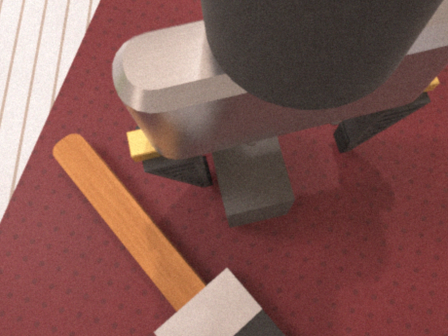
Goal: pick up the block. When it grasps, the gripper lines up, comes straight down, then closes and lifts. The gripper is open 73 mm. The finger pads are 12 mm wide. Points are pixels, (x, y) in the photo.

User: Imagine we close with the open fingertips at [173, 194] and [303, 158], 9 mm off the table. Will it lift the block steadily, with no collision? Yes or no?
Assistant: Yes
